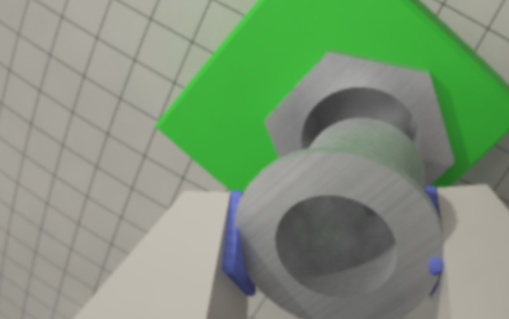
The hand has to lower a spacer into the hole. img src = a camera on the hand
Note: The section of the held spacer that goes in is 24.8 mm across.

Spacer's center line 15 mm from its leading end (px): [350, 209]
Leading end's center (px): [364, 174]
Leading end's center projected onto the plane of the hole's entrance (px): [365, 155]
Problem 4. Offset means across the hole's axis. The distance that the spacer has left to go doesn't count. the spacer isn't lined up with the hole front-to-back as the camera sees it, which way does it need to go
forward, toward the camera
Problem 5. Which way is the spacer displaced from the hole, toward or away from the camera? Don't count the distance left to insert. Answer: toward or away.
away
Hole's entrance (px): [360, 143]
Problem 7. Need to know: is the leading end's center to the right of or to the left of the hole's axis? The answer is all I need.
Right
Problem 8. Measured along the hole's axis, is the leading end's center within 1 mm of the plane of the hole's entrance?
No
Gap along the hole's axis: 9.0 mm
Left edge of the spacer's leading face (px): [305, 166]
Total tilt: 8°
